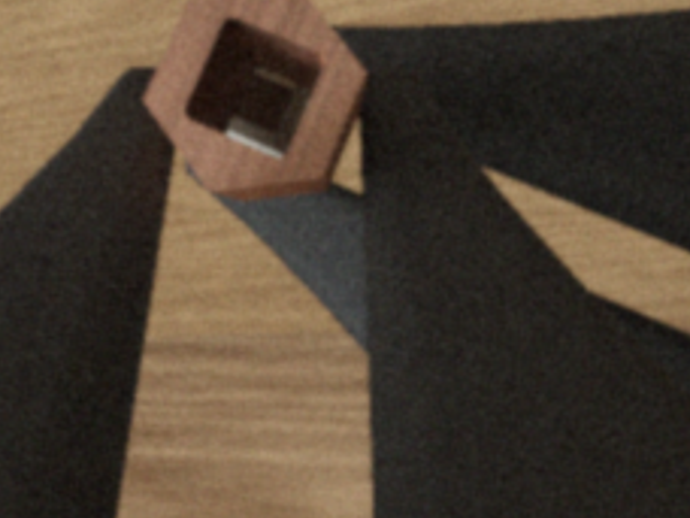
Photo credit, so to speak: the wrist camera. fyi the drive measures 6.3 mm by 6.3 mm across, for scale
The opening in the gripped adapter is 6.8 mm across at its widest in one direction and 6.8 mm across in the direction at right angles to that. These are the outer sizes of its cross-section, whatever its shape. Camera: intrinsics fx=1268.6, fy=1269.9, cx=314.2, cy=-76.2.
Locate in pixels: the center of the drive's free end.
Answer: [263, 102]
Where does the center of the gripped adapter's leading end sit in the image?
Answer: [277, 121]
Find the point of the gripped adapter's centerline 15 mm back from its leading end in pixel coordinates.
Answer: [265, 103]
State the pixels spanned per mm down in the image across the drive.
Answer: 12.5
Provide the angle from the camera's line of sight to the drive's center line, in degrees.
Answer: 7°
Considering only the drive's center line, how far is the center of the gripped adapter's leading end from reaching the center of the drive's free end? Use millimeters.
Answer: Can't tell exactly from nearly end-on: about 0 to 4 mm. A look from the side would settle it.
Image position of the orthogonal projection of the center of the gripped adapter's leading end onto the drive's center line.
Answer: [263, 102]
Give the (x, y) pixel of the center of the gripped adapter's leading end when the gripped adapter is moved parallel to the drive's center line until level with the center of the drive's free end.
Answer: [277, 122]
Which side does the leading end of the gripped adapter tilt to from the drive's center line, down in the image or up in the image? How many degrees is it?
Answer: 0°
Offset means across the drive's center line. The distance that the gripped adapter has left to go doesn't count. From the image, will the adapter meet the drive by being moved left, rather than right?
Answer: Yes
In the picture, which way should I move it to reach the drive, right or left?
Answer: left
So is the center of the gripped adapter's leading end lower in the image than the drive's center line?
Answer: Yes
